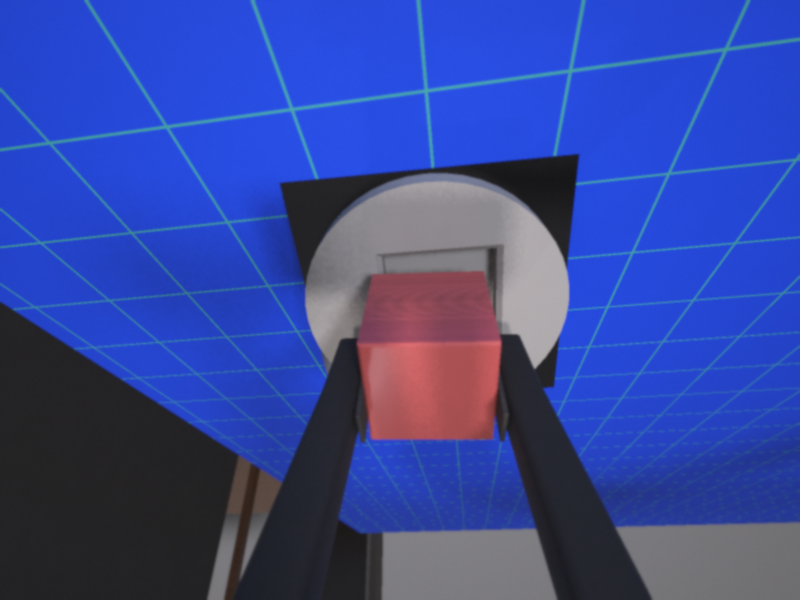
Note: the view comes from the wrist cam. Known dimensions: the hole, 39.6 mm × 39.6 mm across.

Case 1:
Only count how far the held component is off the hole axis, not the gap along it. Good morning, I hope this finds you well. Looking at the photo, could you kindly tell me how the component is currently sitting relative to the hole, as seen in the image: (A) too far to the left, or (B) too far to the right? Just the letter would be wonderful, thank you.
A
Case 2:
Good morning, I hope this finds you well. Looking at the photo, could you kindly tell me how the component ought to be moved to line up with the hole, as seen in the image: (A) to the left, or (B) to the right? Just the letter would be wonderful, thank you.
B
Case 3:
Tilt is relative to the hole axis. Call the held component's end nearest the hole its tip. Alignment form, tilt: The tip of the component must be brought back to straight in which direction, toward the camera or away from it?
The tip must be brought back 1.5° away from the camera.
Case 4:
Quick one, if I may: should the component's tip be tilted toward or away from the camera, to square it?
Away
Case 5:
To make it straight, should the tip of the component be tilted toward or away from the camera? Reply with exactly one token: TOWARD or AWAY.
AWAY
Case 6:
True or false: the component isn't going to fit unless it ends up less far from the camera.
True
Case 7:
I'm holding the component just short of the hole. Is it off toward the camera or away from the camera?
It's off away from the camera.
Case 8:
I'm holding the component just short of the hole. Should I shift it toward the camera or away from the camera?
I should shift it toward the camera.
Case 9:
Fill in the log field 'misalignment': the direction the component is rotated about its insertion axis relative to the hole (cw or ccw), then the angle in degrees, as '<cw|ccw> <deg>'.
cw 2.5
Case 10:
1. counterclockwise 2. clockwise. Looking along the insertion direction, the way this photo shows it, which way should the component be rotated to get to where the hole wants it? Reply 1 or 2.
1
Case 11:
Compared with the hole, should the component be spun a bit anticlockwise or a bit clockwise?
anticlockwise
